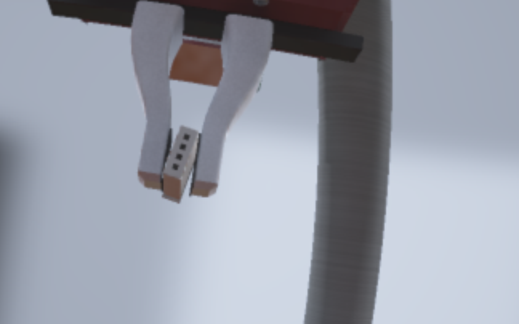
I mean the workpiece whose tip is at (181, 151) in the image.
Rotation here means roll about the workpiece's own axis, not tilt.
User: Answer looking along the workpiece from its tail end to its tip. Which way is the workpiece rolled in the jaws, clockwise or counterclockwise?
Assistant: Counterclockwise
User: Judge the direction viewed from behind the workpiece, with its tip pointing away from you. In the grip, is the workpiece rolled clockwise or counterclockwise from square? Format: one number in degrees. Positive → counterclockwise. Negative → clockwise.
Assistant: +10.8
